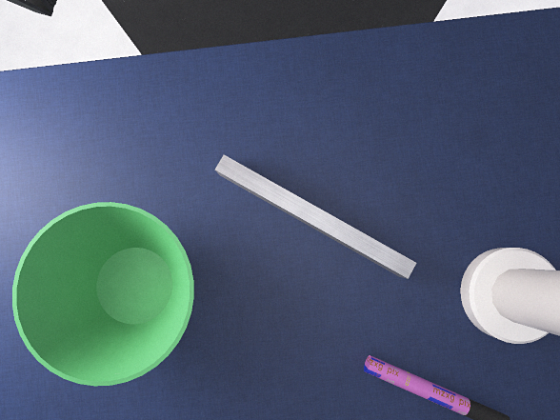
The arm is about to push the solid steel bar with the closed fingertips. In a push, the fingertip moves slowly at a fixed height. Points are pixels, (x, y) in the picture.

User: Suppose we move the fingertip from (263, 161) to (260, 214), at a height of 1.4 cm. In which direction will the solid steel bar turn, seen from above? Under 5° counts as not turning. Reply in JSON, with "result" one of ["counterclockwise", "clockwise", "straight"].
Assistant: {"result": "counterclockwise"}
